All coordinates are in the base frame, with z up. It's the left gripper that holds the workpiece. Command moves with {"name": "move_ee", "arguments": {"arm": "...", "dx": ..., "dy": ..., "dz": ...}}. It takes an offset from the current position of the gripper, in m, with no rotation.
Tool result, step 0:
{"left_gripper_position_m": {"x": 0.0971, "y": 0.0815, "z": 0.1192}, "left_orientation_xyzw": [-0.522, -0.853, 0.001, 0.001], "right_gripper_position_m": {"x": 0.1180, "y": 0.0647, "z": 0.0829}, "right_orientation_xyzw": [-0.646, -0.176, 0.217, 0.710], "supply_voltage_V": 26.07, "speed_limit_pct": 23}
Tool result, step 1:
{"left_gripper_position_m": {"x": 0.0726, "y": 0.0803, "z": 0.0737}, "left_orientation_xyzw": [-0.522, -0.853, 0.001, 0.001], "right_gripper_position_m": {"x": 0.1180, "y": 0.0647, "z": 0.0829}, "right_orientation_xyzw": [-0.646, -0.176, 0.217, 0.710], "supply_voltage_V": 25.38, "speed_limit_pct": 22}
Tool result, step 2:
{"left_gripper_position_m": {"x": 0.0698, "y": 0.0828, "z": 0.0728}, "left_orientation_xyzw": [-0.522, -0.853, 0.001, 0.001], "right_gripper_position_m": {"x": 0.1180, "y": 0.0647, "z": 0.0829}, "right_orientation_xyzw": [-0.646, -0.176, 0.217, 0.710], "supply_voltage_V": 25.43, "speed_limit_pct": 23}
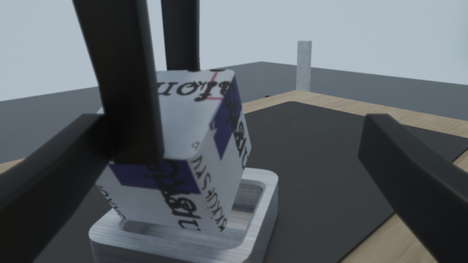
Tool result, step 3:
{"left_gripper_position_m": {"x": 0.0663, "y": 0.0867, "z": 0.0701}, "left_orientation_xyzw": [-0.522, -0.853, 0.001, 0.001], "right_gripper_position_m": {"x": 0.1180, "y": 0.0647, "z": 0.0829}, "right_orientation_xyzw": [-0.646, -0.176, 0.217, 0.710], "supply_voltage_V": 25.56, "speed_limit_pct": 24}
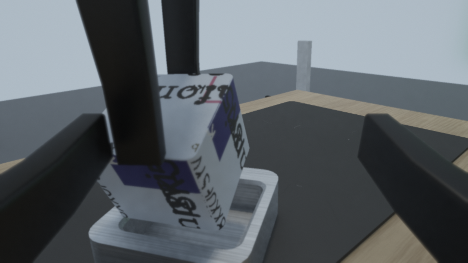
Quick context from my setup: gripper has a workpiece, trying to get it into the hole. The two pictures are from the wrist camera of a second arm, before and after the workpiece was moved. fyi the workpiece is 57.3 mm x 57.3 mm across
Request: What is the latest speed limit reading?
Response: 24%
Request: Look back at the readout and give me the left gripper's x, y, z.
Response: {"x": 0.0663, "y": 0.0867, "z": 0.0701}
